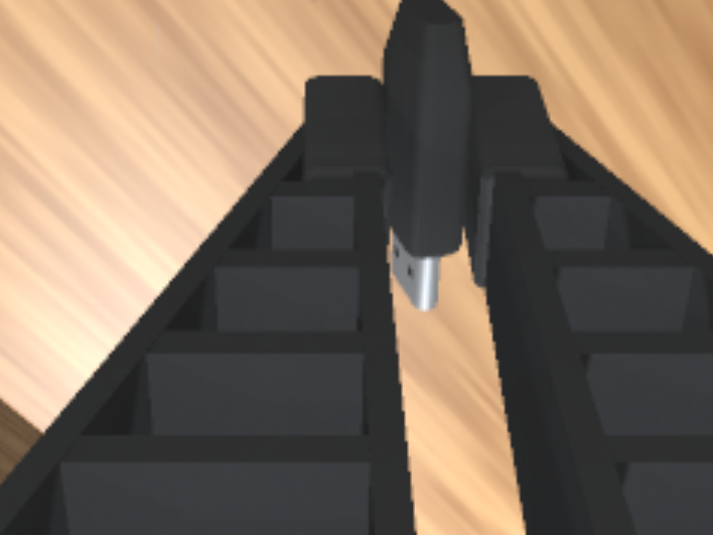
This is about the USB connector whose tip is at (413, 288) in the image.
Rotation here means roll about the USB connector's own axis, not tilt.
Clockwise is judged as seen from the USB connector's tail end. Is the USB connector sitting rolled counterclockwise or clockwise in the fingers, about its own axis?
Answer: counterclockwise
